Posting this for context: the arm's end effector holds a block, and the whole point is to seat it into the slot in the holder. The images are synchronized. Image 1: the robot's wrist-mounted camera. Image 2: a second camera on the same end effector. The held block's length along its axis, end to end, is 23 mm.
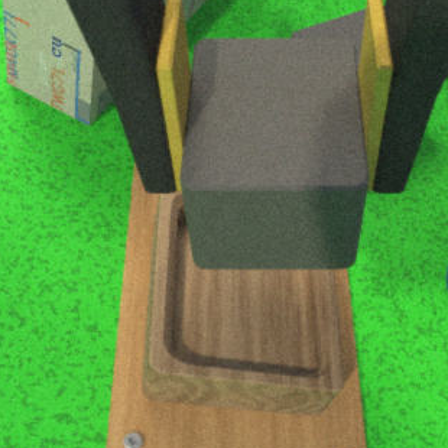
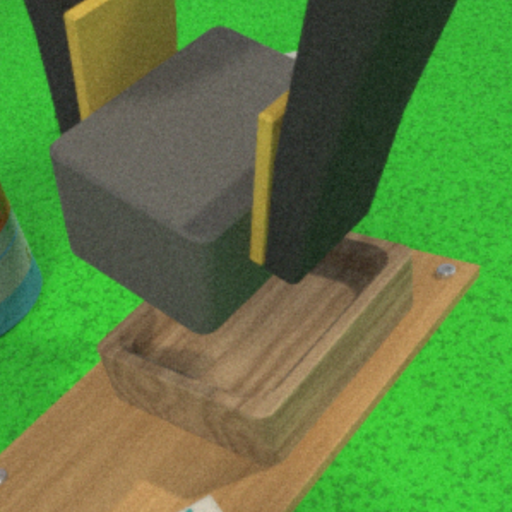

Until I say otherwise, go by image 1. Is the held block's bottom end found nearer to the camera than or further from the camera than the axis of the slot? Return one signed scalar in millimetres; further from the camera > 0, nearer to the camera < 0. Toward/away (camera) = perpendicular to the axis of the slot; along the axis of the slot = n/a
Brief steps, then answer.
Image 1: bottom at (274, 192), slot at (249, 279)
Image 2: bottom at (212, 224), slot at (253, 297)
Let g be the gap along the axis, d the offset away from image 1's camera, and s the offset to the right in image 1
s ≈ -2.6 mm
In image 1 it looks 19.6 mm out along the axis: 0.63 g + 0.78 d + 0.01 s = 19.6
In image 2 it looks 14.8 mm out along the axis: 0.79 g - 0.28 d + 0.54 s = 14.8
Solving: g = 22.9 mm, d = 6.7 mm
So: 6.7

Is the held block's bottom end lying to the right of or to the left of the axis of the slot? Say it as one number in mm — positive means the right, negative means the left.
-2.6

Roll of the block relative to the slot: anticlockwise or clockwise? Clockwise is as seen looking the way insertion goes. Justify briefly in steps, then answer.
Across its bottom, its midline runs from (201, 192) to (347, 192)
Matched to the slot, that would run from (201, 194) to (347, 190)
So it's rolled about 2° clockwise
So: clockwise
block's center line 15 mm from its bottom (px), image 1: (274, 137)
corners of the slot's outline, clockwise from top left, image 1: (179, 194), (313, 219), (326, 372), (171, 354)
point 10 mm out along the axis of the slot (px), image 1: (260, 254)
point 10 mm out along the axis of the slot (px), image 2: (245, 258)
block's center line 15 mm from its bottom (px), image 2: (212, 158)
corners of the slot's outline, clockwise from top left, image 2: (120, 341), (250, 220), (386, 254), (258, 396)
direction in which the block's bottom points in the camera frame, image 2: [0.00, 0.52, 0.85]
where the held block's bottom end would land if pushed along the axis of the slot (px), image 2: (234, 318)
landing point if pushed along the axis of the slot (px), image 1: (248, 256)

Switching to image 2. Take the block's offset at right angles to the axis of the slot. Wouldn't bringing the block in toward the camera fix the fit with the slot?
No
